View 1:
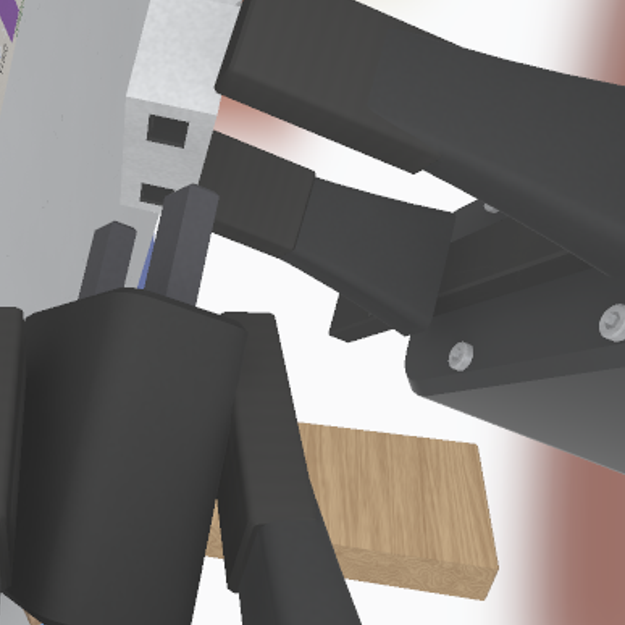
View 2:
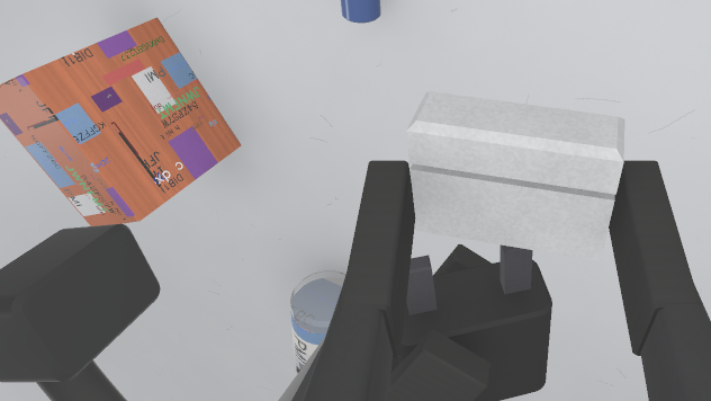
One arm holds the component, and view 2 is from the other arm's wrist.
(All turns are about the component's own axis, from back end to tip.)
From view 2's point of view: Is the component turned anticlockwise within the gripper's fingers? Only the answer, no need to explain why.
yes
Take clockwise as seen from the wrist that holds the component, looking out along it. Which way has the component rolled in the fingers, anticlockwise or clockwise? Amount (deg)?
22.4° clockwise
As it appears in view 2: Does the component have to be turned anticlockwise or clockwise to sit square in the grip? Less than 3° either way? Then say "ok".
clockwise
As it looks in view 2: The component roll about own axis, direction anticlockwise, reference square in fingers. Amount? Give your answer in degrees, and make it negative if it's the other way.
22.4
